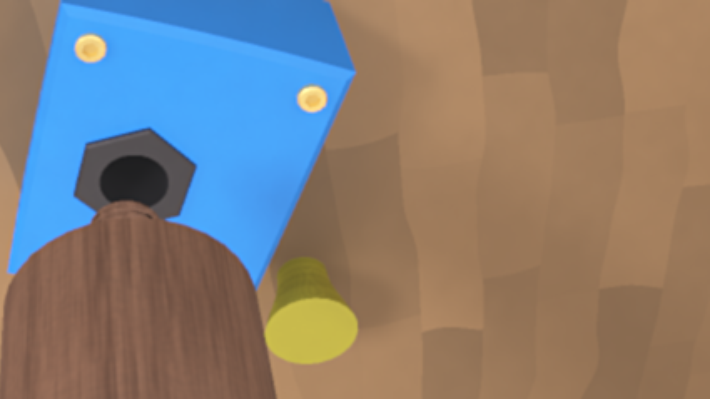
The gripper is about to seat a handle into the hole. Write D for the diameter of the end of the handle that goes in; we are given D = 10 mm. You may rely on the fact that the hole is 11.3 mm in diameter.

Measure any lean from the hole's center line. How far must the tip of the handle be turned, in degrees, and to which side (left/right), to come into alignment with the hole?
3.3 degrees, right
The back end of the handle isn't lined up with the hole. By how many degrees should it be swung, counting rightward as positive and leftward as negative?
-3.3°
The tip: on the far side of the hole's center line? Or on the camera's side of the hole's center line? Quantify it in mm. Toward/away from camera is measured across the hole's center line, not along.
12 mm to the camera's side
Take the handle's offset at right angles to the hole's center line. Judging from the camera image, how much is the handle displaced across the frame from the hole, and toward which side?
1 mm toward the left
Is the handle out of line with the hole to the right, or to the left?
left
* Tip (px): [124, 228]
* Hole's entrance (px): [134, 183]
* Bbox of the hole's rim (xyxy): [99, 155, 168, 210]
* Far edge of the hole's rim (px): [133, 210]
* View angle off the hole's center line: 36.3 degrees
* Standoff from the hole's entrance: 26 mm
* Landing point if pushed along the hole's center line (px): [128, 123]
